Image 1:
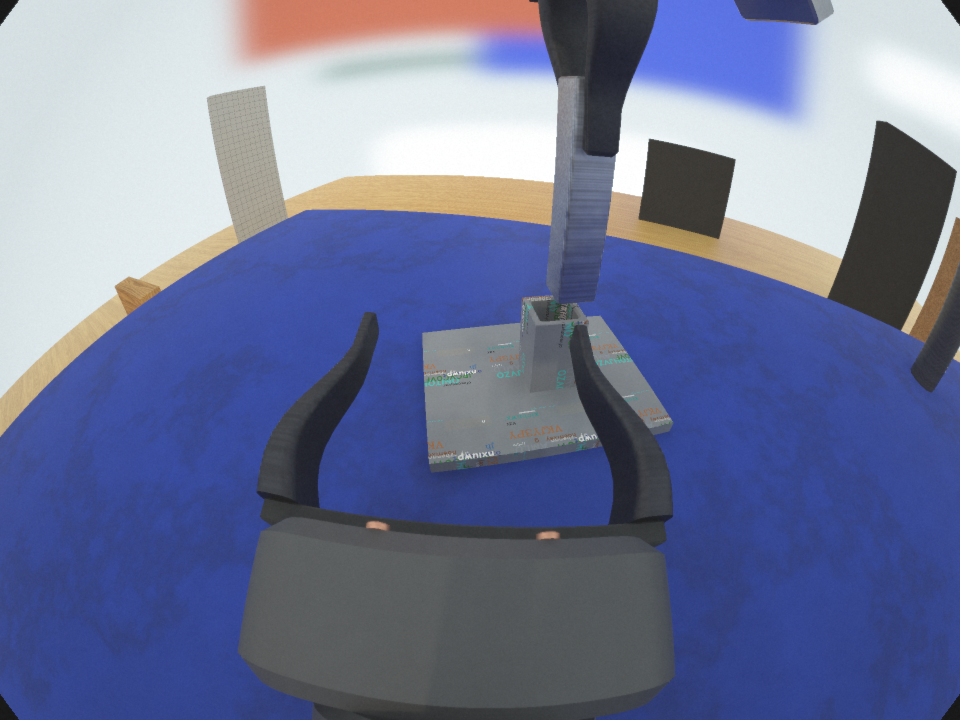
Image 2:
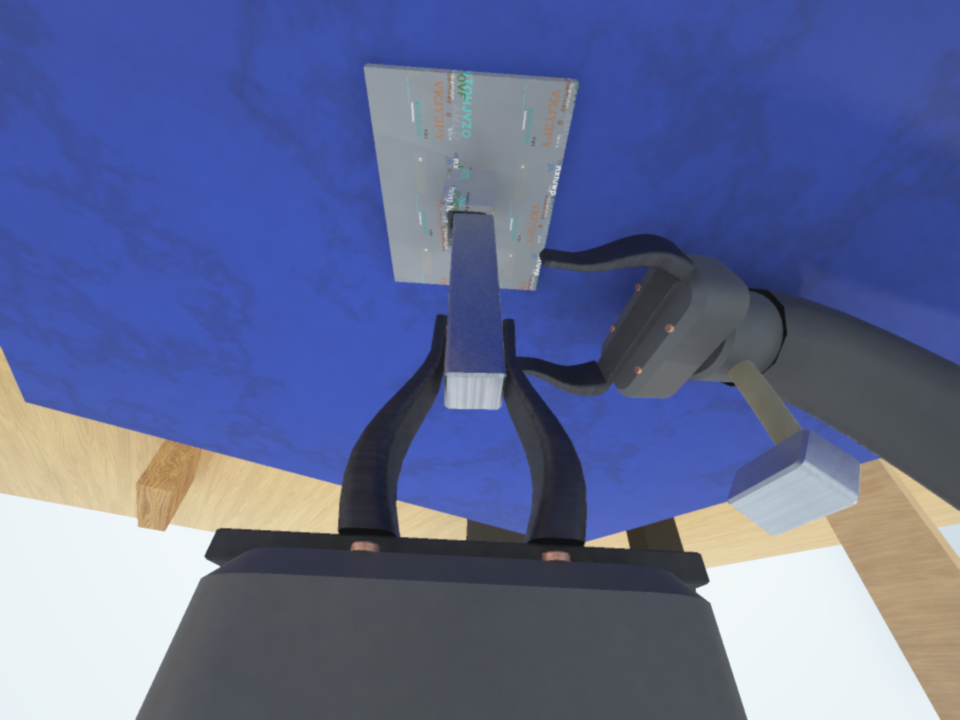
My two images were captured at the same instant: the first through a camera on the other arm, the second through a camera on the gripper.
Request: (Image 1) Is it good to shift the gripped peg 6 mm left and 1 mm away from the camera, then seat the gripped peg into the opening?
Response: No. Swing the gripped peg's back end 3 degrees away from the camera, pivoting on its tip. Then make that move, and push it straight in.
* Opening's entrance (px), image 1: [554, 308]
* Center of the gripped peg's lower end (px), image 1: [569, 293]
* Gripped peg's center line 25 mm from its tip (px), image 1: [576, 243]
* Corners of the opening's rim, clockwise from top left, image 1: [530, 299], [566, 297], [580, 317], [541, 320]
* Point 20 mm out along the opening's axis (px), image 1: [558, 270]
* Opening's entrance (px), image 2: [466, 230]
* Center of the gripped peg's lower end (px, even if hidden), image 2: [473, 231]
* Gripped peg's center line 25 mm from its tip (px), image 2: [473, 262]
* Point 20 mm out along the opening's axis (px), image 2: [463, 252]
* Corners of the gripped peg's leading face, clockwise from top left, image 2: [455, 214], [491, 215], [489, 247], [455, 246]
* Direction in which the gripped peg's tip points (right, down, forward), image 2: [-0.02, -0.76, 0.65]
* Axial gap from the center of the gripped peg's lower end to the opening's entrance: 10 mm
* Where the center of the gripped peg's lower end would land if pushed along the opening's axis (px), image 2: [473, 221]
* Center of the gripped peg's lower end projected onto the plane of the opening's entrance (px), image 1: [567, 311]

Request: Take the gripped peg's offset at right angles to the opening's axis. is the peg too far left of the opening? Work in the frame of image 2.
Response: no

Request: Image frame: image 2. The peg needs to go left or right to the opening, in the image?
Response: Left
